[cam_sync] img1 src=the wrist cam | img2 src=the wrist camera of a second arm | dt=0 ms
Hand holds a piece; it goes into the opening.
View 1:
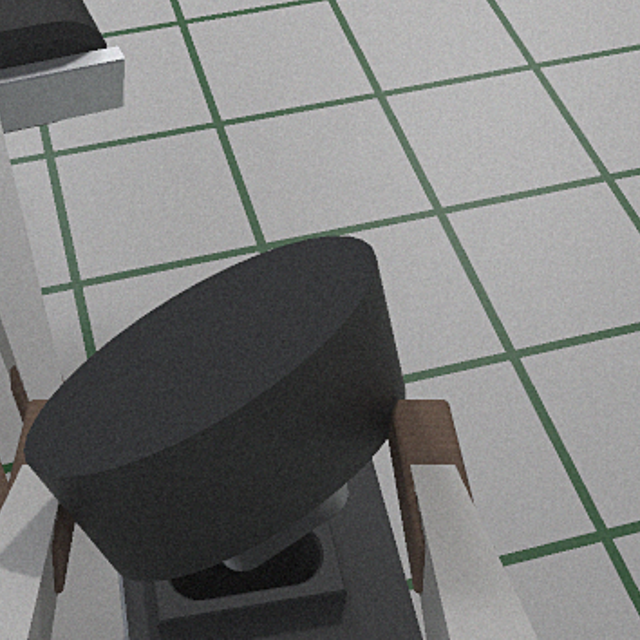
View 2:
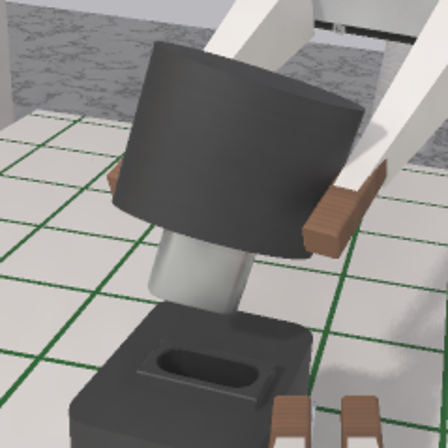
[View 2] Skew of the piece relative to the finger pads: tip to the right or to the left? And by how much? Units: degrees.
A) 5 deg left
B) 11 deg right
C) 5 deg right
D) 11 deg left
D

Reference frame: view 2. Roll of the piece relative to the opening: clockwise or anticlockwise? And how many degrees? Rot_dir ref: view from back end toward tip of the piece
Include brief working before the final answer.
Across its tip, its midline runs from (149, 288) to (234, 309)
Matched to the opening, that would run from (152, 282) to (231, 316)
So it's rolled about 19° anticlockwise
Answer: 19 deg anticlockwise

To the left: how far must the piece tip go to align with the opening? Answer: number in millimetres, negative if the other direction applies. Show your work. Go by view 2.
Tip at (192, 299), opening at (207, 366)
Gap along the axis ≈ 17.6 mm
Pushed straight in, it lands at (190, 354)
Its miss has a component of 17.6 px to the left
Scale that way ≈ 3.73 px/mm
Offset = 17.6 / 3.73 = 4.7 mm
Answer: -4.7

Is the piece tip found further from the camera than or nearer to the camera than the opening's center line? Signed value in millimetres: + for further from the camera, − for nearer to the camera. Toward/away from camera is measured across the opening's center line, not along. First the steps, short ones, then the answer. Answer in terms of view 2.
View 2: tip at (192, 299), opening at (207, 366)
View 1: tip at (284, 520), opening at (245, 561)
Let g be the gap along the axis, d the offset away from view 2's camera, and s the offset to the right in view 2
s ≈ -4.7 mm
In view 2 it looks 17.5 mm out along the axis: 0.81 g + 0.58 d + 0.01 s = 17.5
In view 1 it looks 6.3 mm out along the axis: 0.48 g - 0.77 d - 0.43 s = 6.3
Solving: g = 17.7 mm, d = 5.5 mm
Answer: 5.5

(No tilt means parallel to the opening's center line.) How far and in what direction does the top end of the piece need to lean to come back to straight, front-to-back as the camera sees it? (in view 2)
3° toward the camera

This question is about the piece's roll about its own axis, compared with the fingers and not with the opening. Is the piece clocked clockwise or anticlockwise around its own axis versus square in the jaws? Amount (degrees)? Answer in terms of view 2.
30 deg anticlockwise

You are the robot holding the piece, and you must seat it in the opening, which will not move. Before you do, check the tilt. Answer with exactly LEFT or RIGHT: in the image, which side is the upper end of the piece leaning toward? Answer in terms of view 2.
RIGHT

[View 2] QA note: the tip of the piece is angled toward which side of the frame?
Left
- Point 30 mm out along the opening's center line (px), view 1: (243, 468)
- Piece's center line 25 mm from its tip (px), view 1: (256, 463)
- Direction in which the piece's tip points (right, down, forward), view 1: [0.20, 0.60, 0.78]
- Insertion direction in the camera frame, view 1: [0.01, 0.74, 0.68]
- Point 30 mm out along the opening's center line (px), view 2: (211, 268)
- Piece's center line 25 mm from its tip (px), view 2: (219, 215)
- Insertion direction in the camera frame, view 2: [-0.10, 0.90, 0.42]
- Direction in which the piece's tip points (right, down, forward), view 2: [-0.33, 0.89, 0.32]
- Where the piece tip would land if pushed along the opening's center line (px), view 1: (283, 573)

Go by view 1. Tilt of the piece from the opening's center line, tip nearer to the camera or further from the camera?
Further
